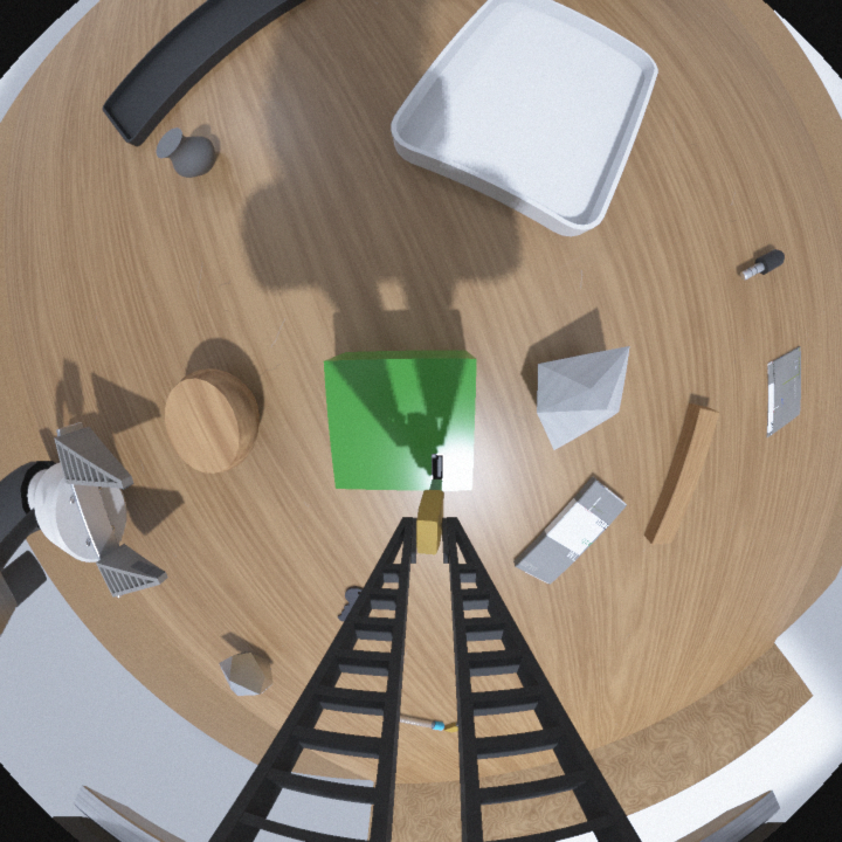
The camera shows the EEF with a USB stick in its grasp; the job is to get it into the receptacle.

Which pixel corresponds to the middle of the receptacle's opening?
x=437, y=467

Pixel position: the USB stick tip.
x=437, y=492

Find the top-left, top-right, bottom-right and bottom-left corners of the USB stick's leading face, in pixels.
x=431, y=478, x=443, y=479, x=442, y=504, x=431, y=504

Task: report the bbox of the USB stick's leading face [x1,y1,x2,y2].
[431, 478, 443, 504]

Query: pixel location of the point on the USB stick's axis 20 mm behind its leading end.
x=431, y=519

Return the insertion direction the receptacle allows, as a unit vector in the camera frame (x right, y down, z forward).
[0.02, -0.29, 0.96]

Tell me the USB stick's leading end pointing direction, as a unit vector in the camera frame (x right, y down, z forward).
[0.15, -0.30, 0.94]

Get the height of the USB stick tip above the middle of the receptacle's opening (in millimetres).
13

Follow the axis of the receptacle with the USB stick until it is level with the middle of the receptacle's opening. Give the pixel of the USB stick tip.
x=436, y=477

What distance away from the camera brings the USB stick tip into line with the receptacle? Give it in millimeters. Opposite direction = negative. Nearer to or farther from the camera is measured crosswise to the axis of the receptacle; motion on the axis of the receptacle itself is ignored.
-5

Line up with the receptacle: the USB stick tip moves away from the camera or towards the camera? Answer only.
towards

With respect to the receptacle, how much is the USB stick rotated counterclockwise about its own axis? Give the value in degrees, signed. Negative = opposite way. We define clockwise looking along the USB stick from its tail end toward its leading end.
0

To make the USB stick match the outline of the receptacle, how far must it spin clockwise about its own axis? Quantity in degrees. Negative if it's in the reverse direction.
0

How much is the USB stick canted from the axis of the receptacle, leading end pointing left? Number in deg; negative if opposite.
-7

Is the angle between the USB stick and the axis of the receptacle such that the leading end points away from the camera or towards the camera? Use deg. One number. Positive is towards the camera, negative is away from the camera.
0
